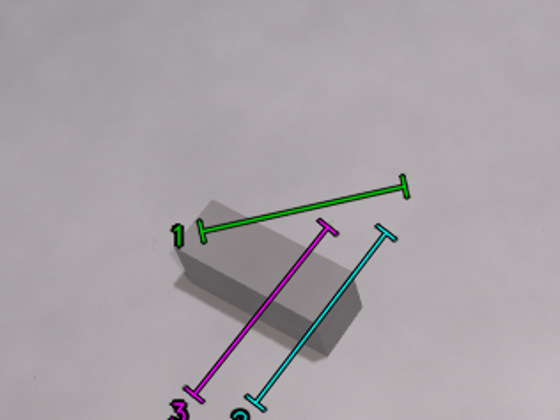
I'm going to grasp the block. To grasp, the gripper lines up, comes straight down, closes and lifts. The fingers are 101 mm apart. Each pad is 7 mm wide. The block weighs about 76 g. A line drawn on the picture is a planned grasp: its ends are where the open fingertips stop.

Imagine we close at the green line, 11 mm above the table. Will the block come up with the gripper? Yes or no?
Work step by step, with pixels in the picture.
Open fingertips: [201, 231] and [404, 186]
Way in: clear.
The fingers overlap it by 24 mm from their tips.
They only catch its edge, so the first finger pushes it aside.
Answer: No
